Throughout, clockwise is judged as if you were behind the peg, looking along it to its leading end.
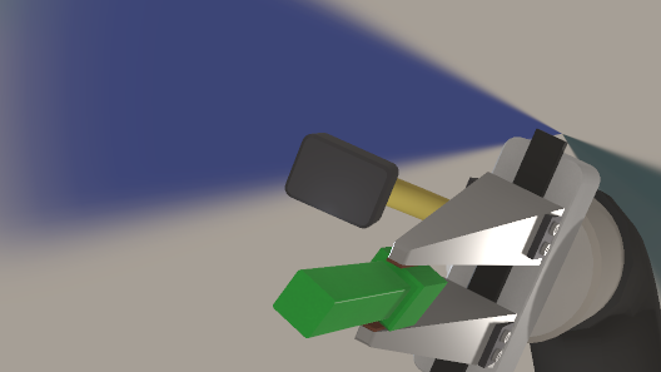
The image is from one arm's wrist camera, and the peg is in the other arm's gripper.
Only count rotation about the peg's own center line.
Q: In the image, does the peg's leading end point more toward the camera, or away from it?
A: Toward

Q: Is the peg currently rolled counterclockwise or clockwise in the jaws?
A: Counterclockwise

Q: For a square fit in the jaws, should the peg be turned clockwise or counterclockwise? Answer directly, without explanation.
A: Clockwise
